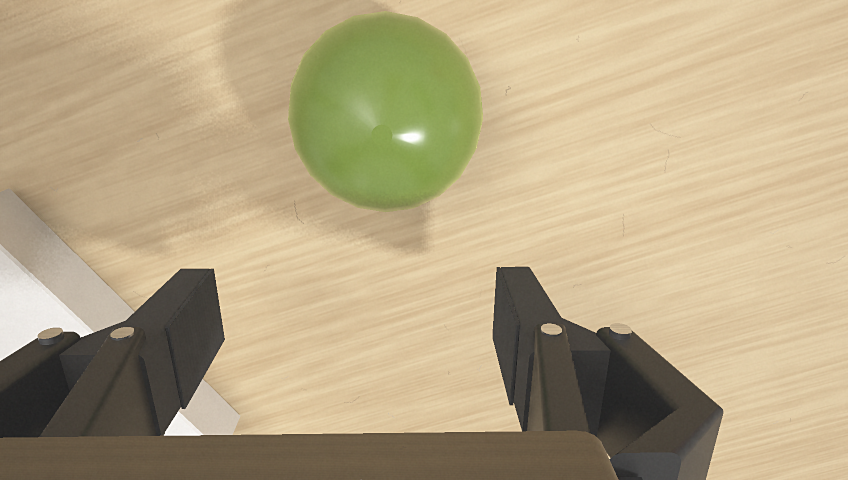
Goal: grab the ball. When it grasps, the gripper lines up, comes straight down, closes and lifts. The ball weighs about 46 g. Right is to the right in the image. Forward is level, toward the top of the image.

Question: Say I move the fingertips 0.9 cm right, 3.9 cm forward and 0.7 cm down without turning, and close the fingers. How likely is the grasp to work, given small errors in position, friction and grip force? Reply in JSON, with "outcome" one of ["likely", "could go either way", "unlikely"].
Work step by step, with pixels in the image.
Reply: Open fingertips: (239, 167) and (529, 167)
Their height above the table: 3.3 cm
Way in: clear.
The fingers overlap it by 2.0 cm from their tips.
Width at the pads: 4.9 cm
Once gripped, the pads press on it about 15° from head-on.
Weight: about 46 g
Center of mass: (386, 115), 1.2 cm horizontally from the middle of where it's gripped
The pads can hold that.
Answer: {"outcome": "likely"}
